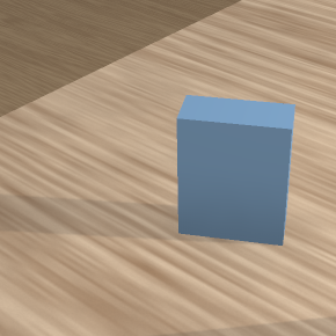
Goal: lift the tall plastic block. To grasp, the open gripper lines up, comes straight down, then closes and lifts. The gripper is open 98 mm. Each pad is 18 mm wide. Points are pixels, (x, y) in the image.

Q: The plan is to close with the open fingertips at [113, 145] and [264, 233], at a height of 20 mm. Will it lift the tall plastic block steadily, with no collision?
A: No.
